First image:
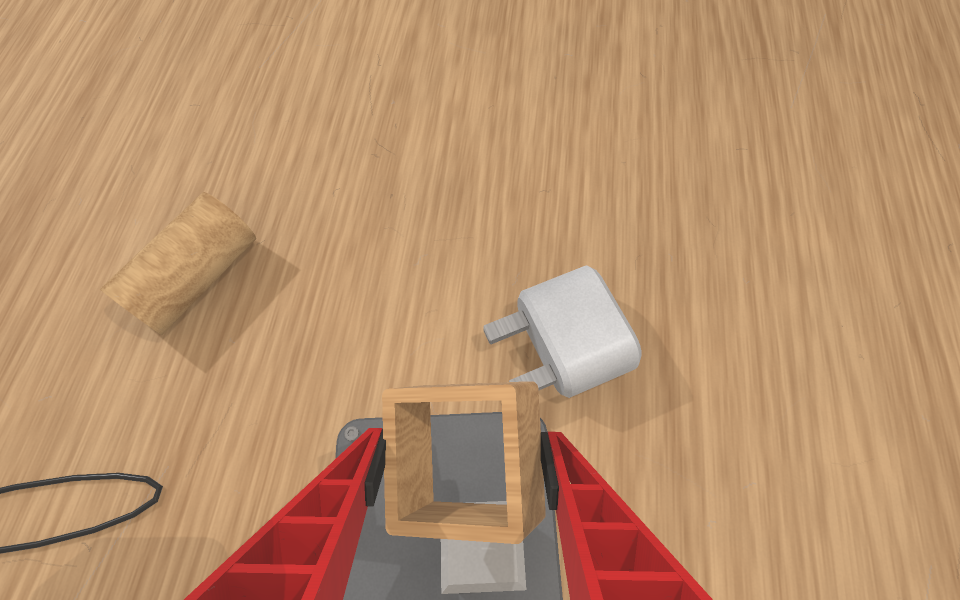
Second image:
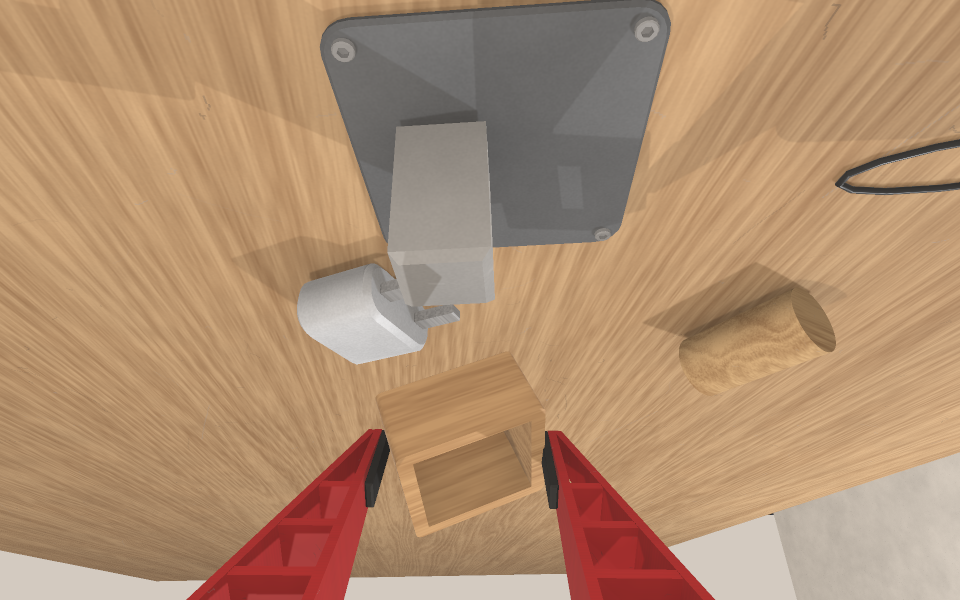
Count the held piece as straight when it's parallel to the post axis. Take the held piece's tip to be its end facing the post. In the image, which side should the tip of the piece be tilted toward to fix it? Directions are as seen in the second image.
Right
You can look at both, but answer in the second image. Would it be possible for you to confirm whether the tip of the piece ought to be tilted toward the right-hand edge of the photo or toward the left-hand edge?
It ought to be tilted toward the right-hand edge.
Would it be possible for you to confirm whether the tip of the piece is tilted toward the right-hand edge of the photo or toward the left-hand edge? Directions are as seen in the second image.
It is tilted toward the left-hand edge.
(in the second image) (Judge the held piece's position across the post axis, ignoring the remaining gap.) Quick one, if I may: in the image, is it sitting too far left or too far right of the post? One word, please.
right
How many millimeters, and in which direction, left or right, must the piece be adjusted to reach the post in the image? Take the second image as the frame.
1.5 mm, left
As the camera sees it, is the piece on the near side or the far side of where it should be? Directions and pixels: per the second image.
the far side
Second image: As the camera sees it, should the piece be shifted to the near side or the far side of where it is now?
the near side
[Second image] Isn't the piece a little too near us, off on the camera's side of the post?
No
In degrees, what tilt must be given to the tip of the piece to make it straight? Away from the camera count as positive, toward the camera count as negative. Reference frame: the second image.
-20°
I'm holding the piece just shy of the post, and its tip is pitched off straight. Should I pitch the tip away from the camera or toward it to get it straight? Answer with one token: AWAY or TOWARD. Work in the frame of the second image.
TOWARD
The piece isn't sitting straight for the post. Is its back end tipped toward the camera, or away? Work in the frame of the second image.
Toward
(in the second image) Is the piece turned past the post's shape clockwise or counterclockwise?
clockwise
